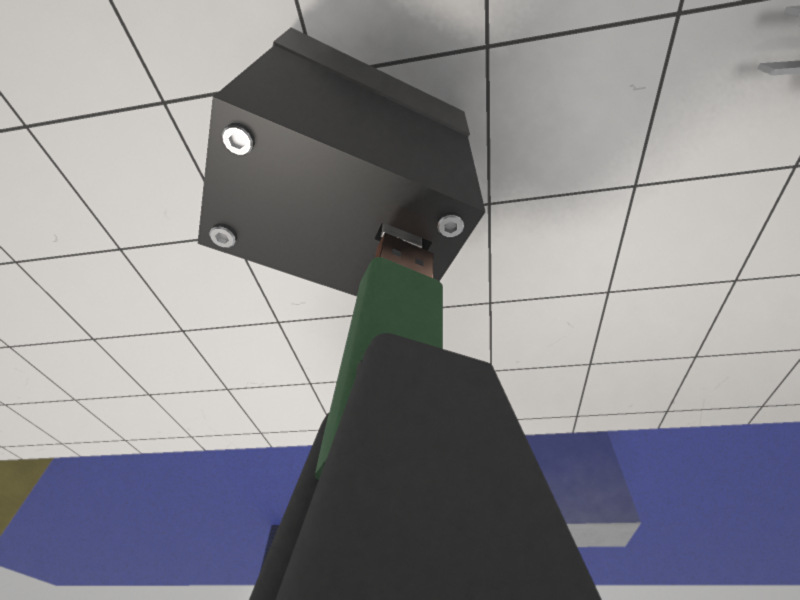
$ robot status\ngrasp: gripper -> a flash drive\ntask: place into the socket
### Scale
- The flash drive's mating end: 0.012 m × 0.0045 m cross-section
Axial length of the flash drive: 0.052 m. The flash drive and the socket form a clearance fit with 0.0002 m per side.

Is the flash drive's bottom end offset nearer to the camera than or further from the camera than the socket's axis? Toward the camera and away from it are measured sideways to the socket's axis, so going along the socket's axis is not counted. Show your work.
Tip at [405, 249], socket at [403, 240]
Gap along the axis ≈ 1.9 mm
Pushed straight in, it lands at [405, 244]
Its miss has a component of 4.1 px further from the camera
Scale that way ≈ 3.67 px/mm
Offset = 4.1 / 3.67 = 1.1 mm
Answer: further
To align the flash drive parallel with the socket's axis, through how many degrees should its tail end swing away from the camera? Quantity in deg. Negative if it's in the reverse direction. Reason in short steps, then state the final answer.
If it were straight, the flash drive would be seen about 36° from end-on
It's seen about 35° from end-on
Its tail end leans 36 - 35 = 1° nearer to the camera, so its tip points further from the camera
Answer: 1
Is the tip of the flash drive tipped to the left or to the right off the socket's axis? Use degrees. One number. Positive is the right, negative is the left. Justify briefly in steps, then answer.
Tip at [405, 249]
20 mm back along its center line: [398, 311]
If it were straight, that would be at [403, 312]
The difference has a component of 5.0 px to the left
At about 5.35 px/mm, that's 5.0 / 5.35 = 0.9 mm
Its tail end leans asin(0.9 / 20) = 3° that way, so its tip points to the right
Answer: 3
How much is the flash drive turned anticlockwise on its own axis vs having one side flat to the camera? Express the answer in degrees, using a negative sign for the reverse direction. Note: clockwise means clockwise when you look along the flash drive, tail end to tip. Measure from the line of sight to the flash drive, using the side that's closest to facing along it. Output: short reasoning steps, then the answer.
Across its tip, its midline runs from [380, 239] to [429, 259]
Square to the camera, that would run from [378, 246] to [432, 253]
So it's rolled about 19° clockwise
Answer: -19
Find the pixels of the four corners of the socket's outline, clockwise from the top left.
[381, 222], [432, 242], [423, 257], [373, 239]
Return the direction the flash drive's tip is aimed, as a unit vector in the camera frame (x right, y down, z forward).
[0.08, -0.67, 0.74]
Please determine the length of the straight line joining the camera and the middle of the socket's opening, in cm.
9.2 cm
